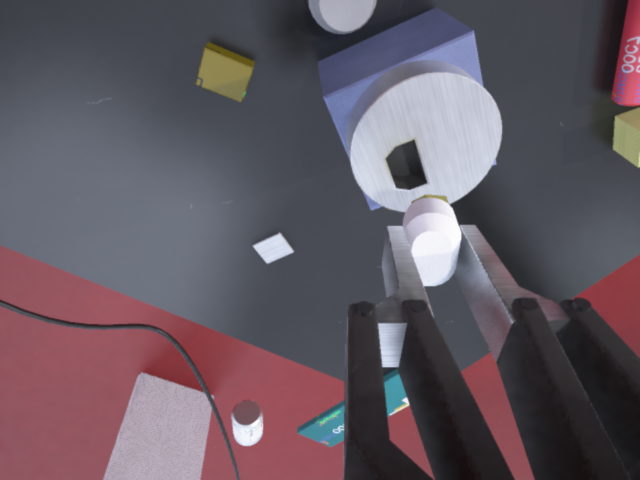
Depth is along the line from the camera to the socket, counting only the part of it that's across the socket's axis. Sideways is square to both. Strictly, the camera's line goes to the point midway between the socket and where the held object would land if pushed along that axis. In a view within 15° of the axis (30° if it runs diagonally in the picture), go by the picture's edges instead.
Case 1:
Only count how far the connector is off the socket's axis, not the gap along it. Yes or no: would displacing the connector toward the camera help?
Yes
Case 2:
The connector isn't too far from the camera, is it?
Yes, it is.
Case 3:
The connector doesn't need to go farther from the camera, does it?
No, it doesn't.
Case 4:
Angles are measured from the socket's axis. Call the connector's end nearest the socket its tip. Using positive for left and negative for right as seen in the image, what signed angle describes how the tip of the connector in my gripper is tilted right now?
-5°
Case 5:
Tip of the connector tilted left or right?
Right
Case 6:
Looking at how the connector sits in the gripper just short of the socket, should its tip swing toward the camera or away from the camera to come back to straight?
Its tip should swing 20° toward the camera.
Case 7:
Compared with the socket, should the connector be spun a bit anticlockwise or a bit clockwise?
anticlockwise
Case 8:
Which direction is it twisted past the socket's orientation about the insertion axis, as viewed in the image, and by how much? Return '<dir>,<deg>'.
clockwise,24
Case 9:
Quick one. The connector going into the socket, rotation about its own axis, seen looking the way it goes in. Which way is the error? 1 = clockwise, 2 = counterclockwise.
1
